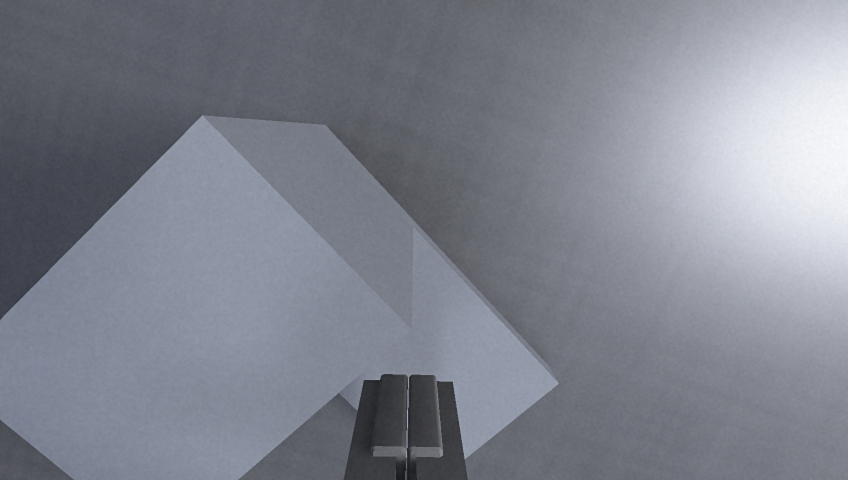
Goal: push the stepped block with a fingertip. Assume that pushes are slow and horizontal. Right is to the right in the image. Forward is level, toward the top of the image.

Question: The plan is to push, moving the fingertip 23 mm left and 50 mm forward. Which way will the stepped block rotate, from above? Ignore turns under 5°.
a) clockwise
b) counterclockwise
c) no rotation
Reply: b

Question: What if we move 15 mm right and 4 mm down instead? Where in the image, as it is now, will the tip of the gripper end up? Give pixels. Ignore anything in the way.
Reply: (476, 415)

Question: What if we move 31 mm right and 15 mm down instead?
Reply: (535, 391)
